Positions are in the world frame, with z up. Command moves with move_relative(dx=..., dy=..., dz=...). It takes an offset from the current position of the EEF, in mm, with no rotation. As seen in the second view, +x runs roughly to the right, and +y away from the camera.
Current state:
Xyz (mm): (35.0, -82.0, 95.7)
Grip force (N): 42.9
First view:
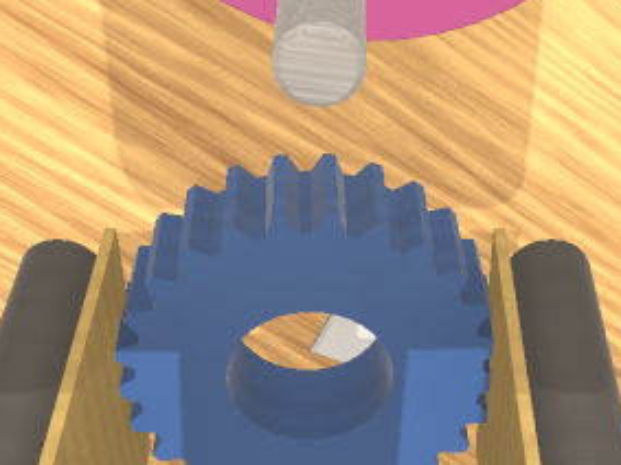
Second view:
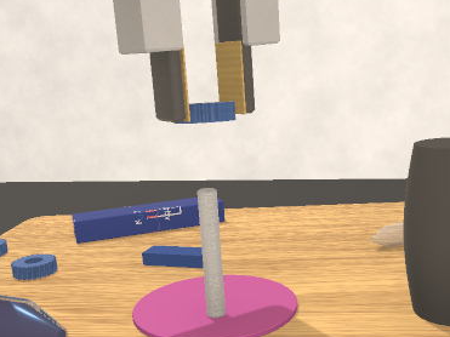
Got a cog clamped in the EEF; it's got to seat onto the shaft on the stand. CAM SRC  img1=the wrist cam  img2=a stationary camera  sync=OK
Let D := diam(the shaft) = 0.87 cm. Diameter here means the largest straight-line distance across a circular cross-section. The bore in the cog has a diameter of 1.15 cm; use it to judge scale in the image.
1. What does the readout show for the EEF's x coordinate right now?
35.0 mm
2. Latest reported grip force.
42.9 N
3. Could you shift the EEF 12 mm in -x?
move_relative(dx=-12.0, dy=0.0, dz=0.0)
